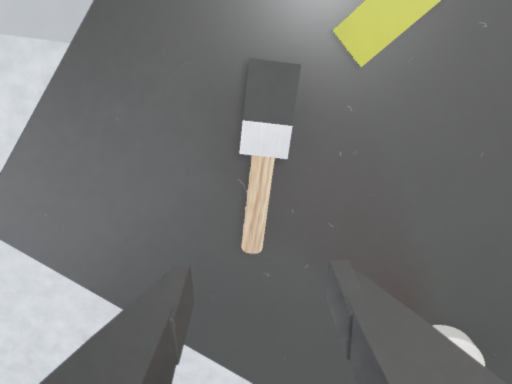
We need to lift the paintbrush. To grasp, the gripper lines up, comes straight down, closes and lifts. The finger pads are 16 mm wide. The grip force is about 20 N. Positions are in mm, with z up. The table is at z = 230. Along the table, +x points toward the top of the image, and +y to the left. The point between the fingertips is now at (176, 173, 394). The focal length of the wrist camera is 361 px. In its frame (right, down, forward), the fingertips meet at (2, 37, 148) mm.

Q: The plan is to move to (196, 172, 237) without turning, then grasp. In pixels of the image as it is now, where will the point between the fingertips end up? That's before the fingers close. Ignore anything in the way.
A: (258, 150)

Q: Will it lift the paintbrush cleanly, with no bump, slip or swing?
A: Yes.

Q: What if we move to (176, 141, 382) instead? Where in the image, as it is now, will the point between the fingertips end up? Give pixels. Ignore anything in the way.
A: (331, 267)

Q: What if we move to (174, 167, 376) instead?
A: (272, 264)
